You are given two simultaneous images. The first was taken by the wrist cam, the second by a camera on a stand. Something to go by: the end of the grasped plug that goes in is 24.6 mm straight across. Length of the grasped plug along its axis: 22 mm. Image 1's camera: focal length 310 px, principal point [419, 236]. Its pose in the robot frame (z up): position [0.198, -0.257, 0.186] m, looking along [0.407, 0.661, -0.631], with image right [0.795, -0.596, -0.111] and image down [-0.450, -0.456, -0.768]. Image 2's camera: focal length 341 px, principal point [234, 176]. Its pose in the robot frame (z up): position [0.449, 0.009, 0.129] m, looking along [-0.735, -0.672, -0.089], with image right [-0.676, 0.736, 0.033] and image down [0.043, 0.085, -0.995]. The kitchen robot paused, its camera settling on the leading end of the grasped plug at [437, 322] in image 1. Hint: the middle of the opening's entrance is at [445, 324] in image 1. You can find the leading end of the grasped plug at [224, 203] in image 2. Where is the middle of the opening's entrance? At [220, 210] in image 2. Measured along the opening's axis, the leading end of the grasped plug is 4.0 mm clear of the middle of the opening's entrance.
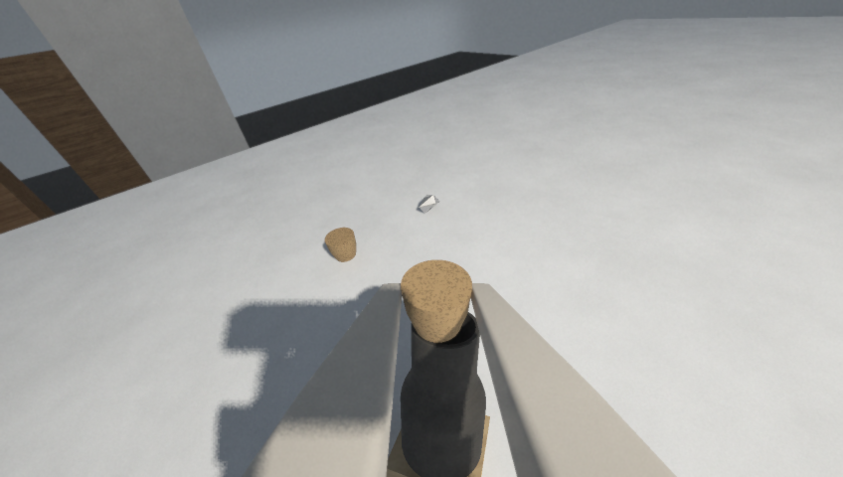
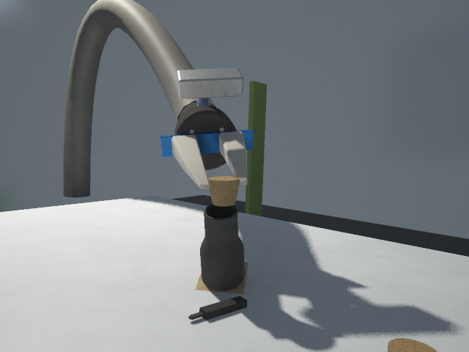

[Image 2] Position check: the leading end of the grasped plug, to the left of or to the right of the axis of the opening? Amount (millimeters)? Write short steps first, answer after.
Leading end at [224, 203], opening at [220, 210]
Gap along the axis ≈ 4.0 mm
Pushed straight in, it lands at [224, 208]
Its miss has a component of 3.5 px right
Scale that way ≈ 1.16 px/mm
Offset = 3.5 / 1.16 = 3.0 mm
Answer: right, 3.0 mm

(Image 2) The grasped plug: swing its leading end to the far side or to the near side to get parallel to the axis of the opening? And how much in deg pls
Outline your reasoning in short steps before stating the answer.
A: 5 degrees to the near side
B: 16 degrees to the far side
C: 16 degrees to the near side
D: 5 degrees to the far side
If it were straight, the grasped plug would be seen about 61° from end-on
It's seen about 77° from end-on
Its tail end leans 77 - 61 = 16° to the far side, so its leading end points to the near side
Answer: B

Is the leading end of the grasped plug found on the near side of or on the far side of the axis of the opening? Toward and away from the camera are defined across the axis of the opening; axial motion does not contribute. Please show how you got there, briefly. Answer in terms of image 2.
Image 2: leading end at [224, 203], opening at [220, 210]
Image 1: leading end at [437, 322], opening at [445, 324]
Let g be the gap along the axis, d the offset away from image 2's camera, and s the offset to the right in image 2
s ≈ 3.0 mm
In image 2 it looks 5.8 mm out along the axis: 0.86 g + 0.5 d = 5.8
In image 1 it looks 0.6 mm out along the axis: 0.8 g - 0.59 d + 0.03 s = 0.6
Solving: g = 4.1 mm, d = 4.6 mm
Answer: far side
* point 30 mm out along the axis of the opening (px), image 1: [447, 259]
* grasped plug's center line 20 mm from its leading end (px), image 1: [436, 287]
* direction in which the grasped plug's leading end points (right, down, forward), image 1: [0.06, 0.80, 0.60]
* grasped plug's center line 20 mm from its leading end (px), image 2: [223, 181]
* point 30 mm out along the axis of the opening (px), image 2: [219, 178]
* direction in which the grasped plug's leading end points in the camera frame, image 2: [0.01, 0.99, 0.14]
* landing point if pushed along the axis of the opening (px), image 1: [437, 330]
